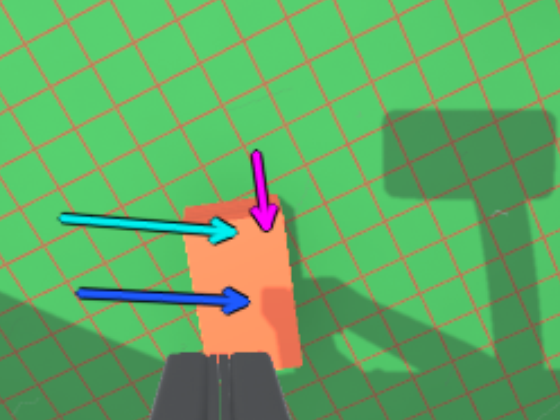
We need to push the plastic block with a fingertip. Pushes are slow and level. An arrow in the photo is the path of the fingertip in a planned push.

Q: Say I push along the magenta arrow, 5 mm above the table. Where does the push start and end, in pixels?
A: From [256, 154] to [266, 226]

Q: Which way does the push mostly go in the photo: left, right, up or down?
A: down

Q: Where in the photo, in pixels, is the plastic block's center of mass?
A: [243, 286]

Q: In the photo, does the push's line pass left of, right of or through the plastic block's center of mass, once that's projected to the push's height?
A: Right of it

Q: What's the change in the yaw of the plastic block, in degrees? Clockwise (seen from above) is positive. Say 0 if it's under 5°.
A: 9
